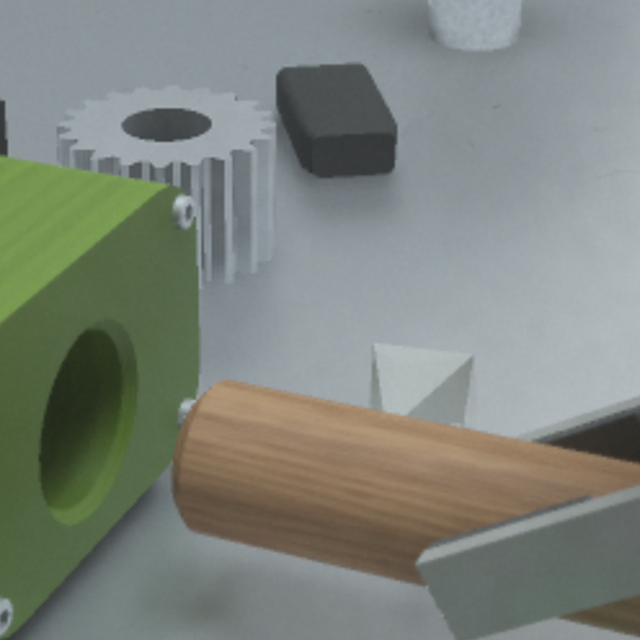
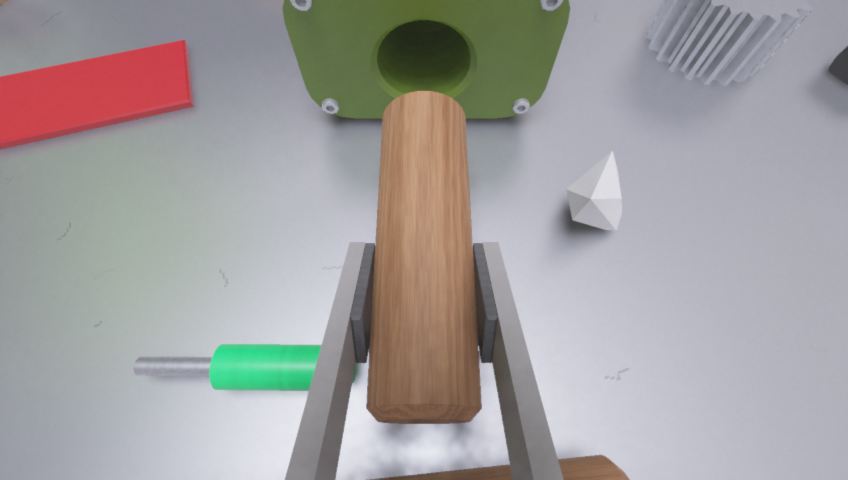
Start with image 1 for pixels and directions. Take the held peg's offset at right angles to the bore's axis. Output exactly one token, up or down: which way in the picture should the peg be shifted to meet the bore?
up
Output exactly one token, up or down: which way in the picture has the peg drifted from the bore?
down
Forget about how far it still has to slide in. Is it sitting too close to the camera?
No
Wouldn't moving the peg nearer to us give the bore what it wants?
Yes
